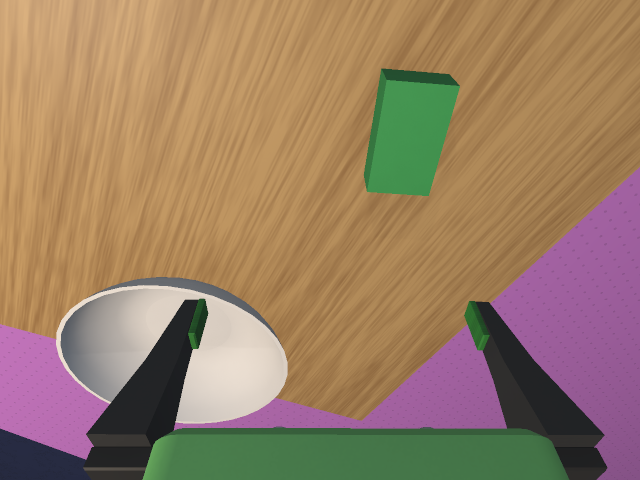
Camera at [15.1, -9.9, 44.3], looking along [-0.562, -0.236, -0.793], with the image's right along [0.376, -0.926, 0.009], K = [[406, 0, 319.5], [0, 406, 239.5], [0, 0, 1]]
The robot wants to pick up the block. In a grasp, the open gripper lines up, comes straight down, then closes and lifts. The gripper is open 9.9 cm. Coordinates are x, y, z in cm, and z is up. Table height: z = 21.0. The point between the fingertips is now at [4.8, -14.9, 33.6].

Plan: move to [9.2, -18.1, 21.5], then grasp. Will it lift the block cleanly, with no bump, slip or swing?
Yes.

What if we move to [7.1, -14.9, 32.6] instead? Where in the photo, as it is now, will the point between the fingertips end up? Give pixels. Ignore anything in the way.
[361, 246]

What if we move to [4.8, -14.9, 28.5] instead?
[332, 228]

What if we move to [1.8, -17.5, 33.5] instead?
[365, 364]

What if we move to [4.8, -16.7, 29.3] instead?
[369, 249]
